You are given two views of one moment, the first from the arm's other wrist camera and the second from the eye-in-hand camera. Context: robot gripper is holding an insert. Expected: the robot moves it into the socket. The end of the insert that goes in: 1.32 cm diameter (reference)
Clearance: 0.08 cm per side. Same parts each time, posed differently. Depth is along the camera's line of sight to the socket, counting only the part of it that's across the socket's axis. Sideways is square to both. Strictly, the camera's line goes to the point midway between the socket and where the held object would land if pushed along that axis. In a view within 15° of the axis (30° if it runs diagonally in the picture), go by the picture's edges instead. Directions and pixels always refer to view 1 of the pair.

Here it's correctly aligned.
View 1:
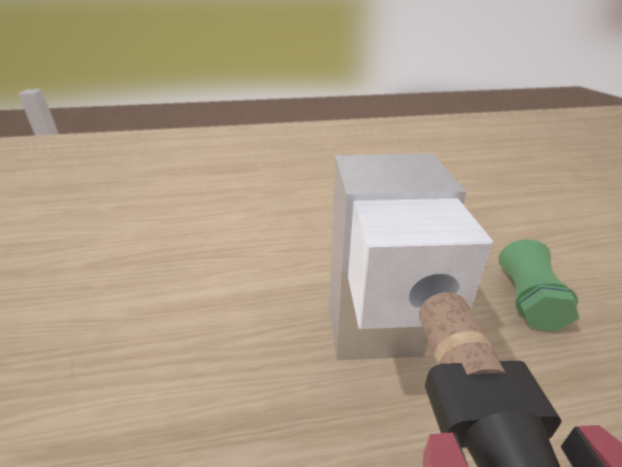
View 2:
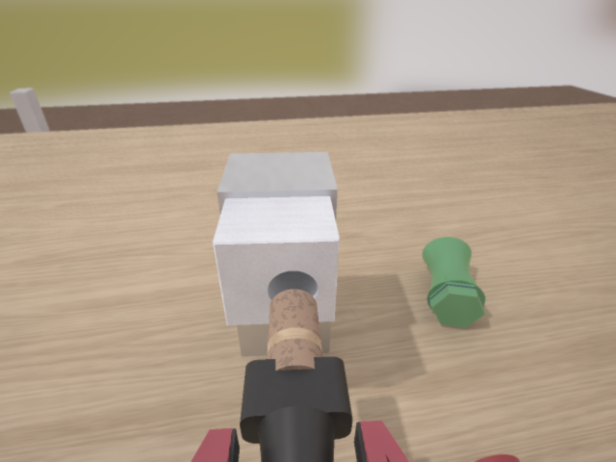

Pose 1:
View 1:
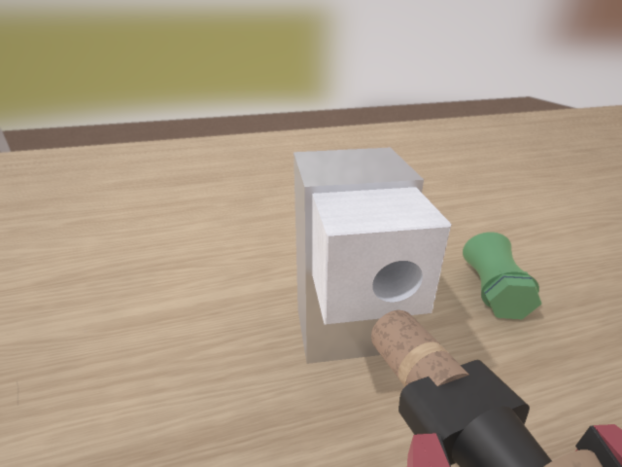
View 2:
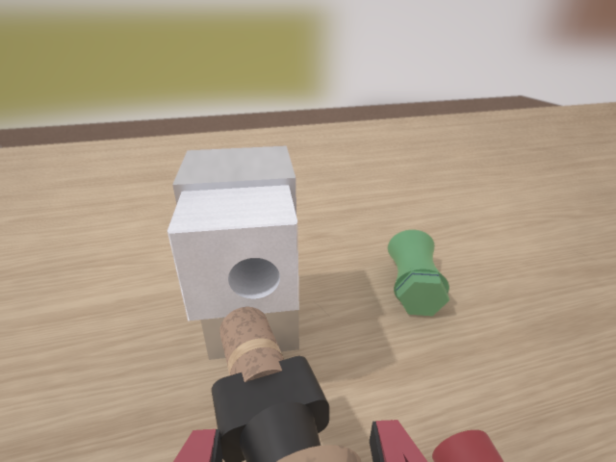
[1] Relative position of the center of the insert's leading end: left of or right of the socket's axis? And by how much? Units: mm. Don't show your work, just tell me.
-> 7.4 mm left
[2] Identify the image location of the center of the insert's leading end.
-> (391, 329)
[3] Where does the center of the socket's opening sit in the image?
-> (397, 281)

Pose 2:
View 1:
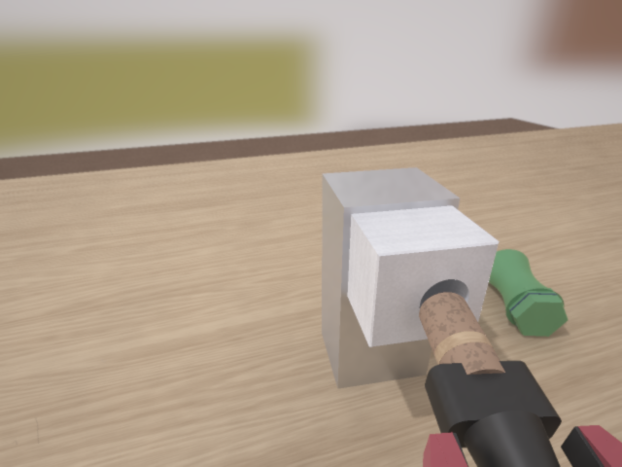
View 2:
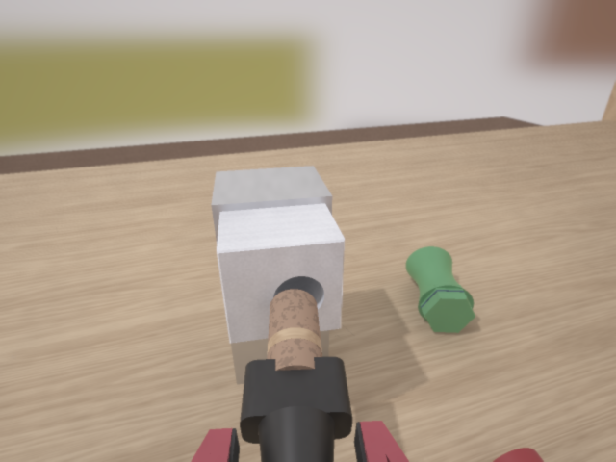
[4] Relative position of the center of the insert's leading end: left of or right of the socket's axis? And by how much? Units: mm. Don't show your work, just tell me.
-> 1.9 mm left
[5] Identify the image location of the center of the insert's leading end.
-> (442, 309)
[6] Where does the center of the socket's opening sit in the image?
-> (444, 301)

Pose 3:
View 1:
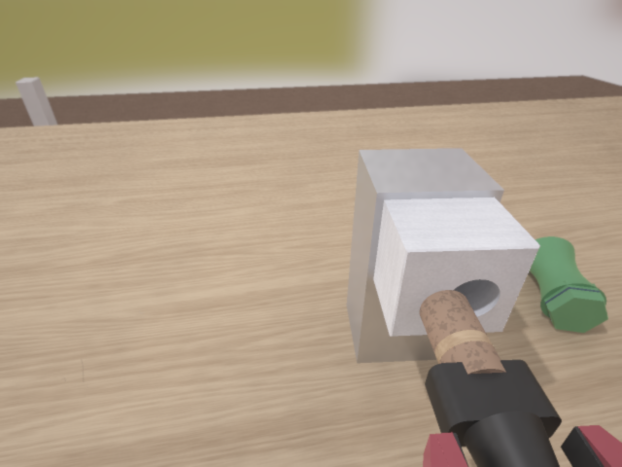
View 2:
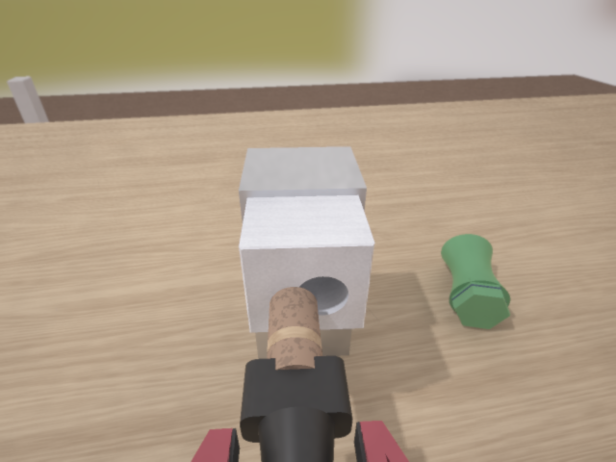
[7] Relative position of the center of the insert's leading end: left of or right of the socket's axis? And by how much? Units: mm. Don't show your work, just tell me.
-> 7.8 mm left
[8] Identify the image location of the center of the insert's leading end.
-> (442, 306)
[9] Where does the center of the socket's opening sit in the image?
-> (472, 299)

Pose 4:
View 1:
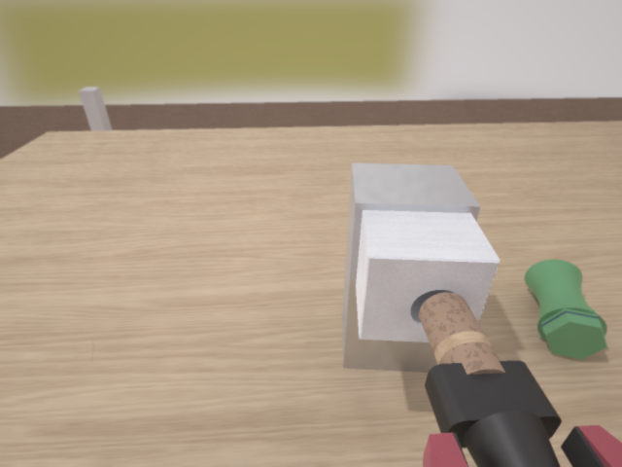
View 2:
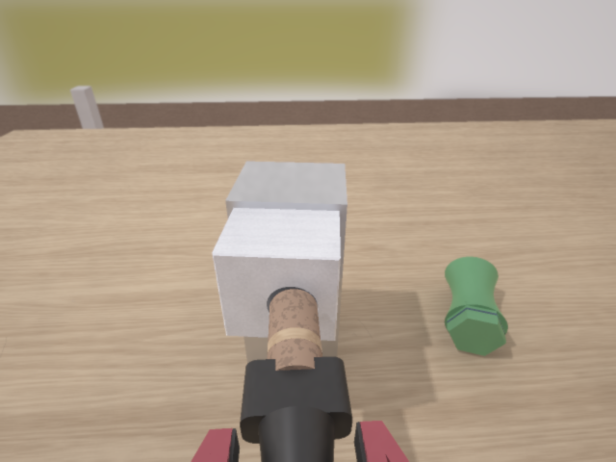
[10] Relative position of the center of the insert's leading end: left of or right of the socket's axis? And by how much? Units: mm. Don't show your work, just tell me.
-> 1.3 mm right
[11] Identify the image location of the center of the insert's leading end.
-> (442, 309)
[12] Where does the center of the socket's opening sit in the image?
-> (437, 309)
